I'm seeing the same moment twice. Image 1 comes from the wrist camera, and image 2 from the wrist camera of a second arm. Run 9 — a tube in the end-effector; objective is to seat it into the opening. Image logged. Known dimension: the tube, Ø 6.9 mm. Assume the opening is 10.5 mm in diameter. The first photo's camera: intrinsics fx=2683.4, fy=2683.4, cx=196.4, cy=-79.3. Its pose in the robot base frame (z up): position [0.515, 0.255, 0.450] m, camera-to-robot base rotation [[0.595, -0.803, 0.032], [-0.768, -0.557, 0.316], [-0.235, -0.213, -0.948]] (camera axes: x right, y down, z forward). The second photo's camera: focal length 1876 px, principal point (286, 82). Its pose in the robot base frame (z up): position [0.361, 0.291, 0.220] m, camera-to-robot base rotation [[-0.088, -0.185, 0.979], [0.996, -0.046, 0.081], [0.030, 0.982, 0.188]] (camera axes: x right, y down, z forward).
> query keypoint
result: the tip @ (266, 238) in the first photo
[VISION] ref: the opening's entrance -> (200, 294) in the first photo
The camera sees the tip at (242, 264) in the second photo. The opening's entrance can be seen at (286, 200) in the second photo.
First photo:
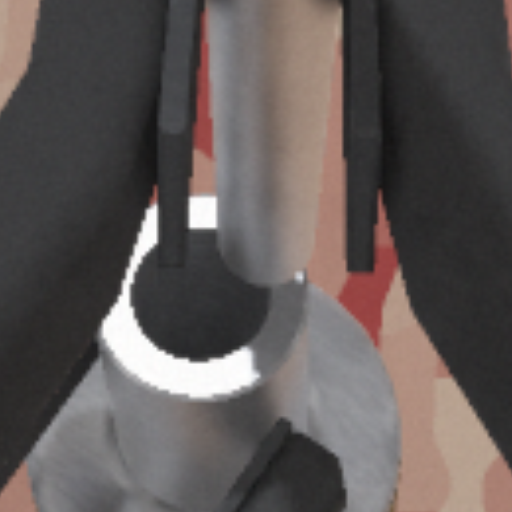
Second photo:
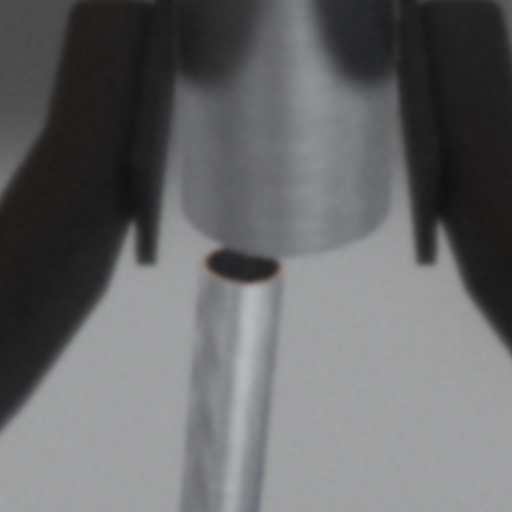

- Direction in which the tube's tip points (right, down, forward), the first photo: [0.02, 0.33, 0.95]
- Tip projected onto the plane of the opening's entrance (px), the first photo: (267, 279)
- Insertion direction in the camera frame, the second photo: [0.00, -0.87, -0.49]
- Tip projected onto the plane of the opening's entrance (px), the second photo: (241, 174)
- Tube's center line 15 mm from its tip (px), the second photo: (227, 422)
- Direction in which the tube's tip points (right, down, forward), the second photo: [0.09, -0.92, -0.39]

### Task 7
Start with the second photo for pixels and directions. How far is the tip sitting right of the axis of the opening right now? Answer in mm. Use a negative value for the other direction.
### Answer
-3.4

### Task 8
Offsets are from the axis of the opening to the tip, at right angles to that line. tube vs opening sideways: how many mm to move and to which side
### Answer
3.4 mm, right

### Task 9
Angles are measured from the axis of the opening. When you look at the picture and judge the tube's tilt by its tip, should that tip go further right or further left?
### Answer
The tip should go further left.

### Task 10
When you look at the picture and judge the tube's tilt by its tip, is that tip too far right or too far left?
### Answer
The tip is too far right.

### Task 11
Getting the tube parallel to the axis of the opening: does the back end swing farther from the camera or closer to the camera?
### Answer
Farther

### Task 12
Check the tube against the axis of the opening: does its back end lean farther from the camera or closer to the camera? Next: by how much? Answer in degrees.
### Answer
6° closer

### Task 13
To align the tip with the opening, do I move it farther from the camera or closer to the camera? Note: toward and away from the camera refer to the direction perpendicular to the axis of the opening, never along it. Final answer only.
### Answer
Closer

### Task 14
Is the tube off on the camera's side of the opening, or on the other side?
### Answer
the other side
